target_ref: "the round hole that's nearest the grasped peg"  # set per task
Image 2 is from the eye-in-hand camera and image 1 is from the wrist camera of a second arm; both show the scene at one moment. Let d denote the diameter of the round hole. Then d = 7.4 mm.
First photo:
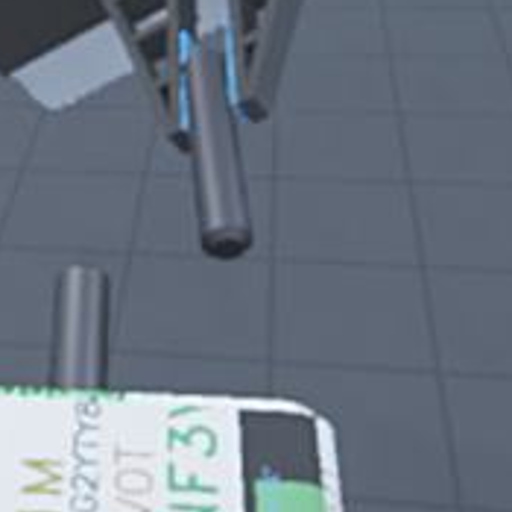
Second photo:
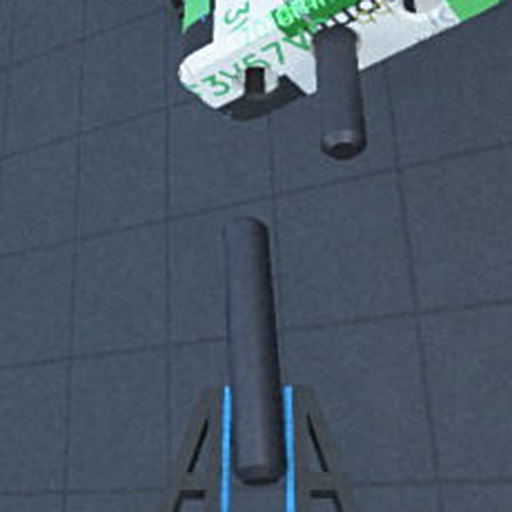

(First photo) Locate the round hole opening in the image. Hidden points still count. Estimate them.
(214, 435)
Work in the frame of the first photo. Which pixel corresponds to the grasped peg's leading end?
(227, 249)
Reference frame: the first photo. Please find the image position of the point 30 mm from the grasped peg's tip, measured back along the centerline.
(207, 91)
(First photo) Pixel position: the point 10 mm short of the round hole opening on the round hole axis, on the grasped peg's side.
(211, 359)
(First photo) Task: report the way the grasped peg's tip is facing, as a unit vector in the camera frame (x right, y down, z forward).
[0.00, 0.79, -0.62]
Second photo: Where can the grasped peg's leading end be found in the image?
(245, 224)
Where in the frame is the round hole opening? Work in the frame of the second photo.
(257, 83)
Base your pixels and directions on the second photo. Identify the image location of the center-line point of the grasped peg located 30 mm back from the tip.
(257, 424)
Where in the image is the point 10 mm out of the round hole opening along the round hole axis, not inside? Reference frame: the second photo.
(257, 129)
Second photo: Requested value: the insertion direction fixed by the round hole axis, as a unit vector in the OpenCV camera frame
[-0.01, -0.79, 0.61]
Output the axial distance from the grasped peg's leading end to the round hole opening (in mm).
26.9 mm
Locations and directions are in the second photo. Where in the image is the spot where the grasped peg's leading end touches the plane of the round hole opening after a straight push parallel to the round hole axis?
(246, 91)
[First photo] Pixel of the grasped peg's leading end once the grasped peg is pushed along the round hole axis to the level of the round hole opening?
(237, 439)
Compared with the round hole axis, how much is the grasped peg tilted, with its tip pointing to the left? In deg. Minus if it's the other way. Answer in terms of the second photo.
4
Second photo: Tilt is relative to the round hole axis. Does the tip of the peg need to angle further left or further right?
Further right
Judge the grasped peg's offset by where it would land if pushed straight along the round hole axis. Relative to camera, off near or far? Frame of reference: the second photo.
Far
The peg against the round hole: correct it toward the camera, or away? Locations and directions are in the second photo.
toward the camera
